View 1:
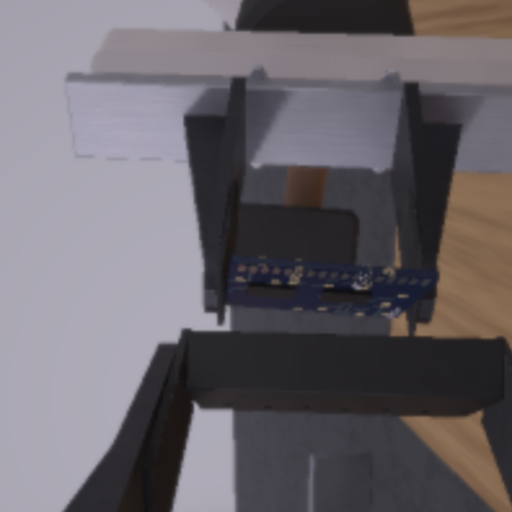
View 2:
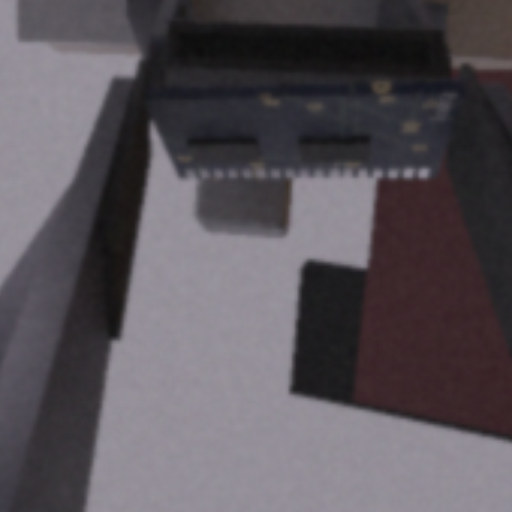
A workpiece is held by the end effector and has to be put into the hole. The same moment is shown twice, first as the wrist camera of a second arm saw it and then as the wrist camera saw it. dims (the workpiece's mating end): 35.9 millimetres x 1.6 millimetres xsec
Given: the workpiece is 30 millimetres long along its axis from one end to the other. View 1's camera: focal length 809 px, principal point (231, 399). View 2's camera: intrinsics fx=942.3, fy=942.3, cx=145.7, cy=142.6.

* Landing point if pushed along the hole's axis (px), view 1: (337, 261)
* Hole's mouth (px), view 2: (303, 47)
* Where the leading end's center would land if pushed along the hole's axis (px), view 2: (302, 180)
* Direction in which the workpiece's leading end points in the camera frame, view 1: [0.04, -0.12, -0.99]
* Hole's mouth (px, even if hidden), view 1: (331, 389)

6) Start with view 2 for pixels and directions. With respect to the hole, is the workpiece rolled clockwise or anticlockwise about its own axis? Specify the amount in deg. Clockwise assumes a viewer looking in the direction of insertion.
1° anticlockwise
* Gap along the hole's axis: 3.5 mm
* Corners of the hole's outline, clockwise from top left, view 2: (179, 31), (430, 40), (431, 63), (178, 53)
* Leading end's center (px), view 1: (336, 267)
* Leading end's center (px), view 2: (304, 173)

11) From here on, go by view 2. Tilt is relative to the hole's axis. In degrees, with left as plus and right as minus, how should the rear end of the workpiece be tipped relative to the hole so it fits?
-6°

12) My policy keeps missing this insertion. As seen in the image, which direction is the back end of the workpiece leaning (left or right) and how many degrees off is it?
Left, 6 degrees
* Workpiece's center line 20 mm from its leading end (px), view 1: (318, 296)
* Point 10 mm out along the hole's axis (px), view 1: (328, 397)

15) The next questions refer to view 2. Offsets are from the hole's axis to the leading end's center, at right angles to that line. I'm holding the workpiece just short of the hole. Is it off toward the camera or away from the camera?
It's off toward the camera.
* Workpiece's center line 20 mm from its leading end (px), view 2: (300, 121)
